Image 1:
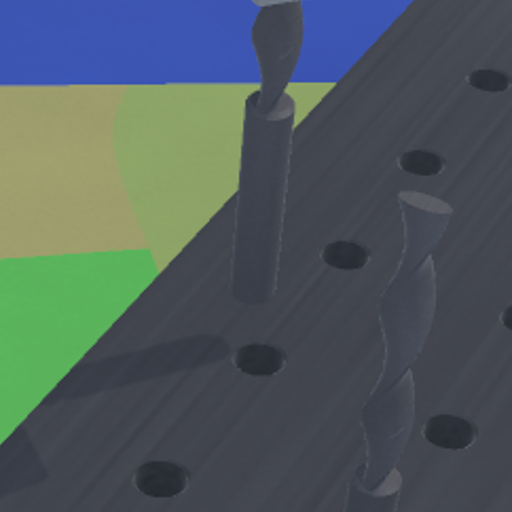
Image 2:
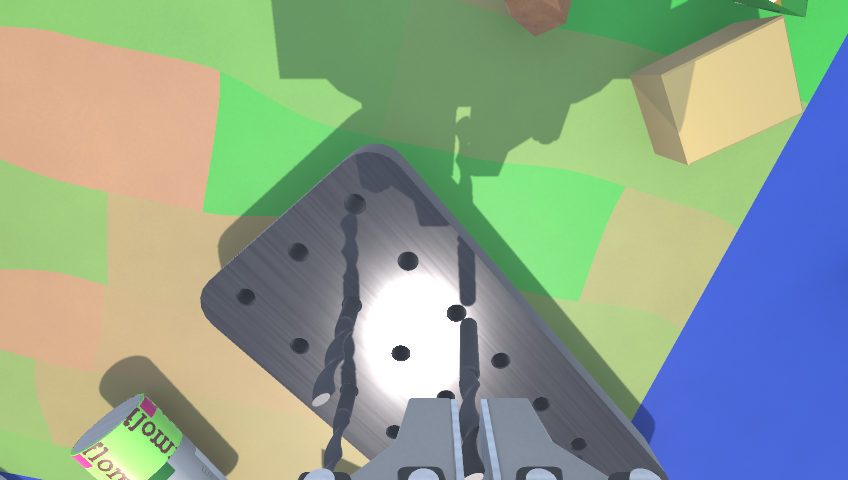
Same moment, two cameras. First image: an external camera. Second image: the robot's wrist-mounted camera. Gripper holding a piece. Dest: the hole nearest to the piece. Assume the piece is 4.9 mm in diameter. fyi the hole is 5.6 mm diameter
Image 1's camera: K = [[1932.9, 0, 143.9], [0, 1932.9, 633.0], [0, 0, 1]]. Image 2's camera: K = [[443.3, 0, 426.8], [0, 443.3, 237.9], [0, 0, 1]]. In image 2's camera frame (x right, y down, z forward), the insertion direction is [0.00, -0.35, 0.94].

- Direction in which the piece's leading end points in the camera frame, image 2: [0.08, -0.30, 0.95]
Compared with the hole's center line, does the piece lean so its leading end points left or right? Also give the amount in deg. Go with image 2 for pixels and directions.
Right, 4 deg
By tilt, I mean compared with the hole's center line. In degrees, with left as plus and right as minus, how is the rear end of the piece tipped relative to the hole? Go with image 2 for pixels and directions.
+4°
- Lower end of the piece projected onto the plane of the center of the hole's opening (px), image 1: (247, 340)
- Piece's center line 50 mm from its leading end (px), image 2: (471, 456)
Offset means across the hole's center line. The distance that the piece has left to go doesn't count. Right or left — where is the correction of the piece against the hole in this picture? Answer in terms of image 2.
Left
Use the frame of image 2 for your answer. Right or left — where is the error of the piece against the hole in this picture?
Right
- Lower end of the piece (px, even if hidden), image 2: (468, 324)
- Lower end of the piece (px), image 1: (252, 292)
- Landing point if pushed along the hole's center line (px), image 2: (466, 313)
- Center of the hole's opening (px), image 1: (259, 357)
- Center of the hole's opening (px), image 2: (456, 313)
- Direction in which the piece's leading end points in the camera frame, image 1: [-0.03, 0.61, 0.79]
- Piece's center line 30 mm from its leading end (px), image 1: (274, 56)
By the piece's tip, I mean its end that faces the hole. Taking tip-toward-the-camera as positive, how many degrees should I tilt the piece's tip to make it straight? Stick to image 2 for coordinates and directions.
3 degrees
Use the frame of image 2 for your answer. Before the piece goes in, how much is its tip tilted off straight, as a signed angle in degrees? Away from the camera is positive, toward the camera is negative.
+3°
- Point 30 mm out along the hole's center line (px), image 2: (464, 375)
